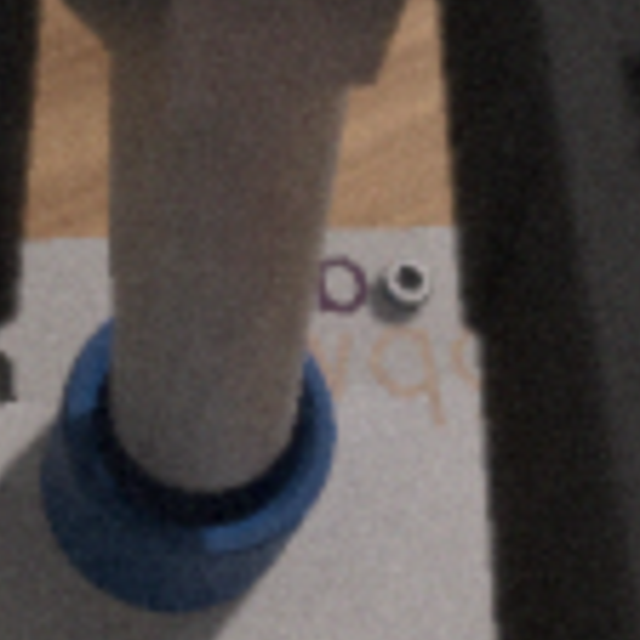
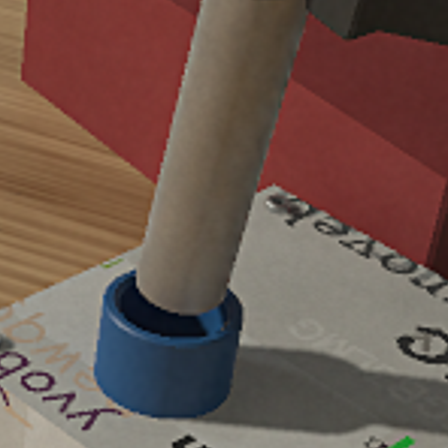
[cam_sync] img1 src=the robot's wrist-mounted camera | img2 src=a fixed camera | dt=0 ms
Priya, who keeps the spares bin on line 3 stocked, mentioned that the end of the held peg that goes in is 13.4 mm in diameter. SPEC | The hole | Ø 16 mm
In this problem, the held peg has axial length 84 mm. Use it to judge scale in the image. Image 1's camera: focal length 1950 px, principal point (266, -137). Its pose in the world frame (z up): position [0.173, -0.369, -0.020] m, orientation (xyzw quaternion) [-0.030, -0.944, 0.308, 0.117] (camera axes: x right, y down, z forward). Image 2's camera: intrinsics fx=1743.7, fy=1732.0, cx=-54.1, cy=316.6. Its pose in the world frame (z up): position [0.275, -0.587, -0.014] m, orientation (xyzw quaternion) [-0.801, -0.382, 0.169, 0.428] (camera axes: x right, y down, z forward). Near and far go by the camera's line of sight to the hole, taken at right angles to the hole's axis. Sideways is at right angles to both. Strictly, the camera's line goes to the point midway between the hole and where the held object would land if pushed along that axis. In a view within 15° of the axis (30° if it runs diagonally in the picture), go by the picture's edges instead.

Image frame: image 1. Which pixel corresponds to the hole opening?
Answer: (201, 417)

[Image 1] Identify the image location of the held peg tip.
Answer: (203, 410)

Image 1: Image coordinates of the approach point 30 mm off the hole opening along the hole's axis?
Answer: (286, 242)

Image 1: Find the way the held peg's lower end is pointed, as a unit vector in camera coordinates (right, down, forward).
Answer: [-0.06, 0.63, 0.78]

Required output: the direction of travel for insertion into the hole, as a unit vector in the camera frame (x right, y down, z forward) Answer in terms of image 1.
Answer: [-0.20, 0.59, 0.78]

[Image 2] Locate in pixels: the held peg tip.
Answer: (178, 291)

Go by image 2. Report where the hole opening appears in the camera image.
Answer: (173, 303)

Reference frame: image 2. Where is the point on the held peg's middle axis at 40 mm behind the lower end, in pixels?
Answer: (238, 68)

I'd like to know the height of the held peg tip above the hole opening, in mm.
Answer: 2.2 mm

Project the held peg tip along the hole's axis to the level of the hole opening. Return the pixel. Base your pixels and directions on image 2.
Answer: (176, 303)

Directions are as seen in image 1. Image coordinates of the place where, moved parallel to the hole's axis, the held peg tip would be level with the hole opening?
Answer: (197, 421)

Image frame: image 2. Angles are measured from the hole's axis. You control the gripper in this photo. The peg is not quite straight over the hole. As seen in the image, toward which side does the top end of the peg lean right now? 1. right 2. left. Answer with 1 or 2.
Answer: 1

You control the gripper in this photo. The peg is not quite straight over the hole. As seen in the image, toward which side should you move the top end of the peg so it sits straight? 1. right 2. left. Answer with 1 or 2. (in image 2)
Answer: 2

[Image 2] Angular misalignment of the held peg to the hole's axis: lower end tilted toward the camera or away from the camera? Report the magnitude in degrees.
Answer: away, 7°
